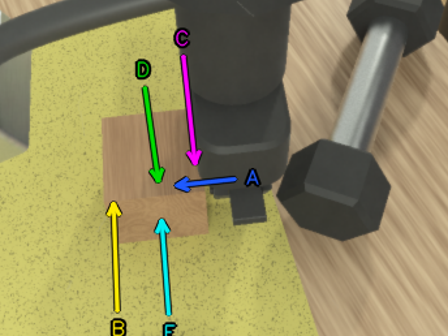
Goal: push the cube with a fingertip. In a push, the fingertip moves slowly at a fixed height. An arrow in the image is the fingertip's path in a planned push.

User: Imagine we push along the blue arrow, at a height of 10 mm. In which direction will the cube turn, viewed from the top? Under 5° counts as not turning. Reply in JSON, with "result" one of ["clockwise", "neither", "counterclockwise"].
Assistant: {"result": "neither"}
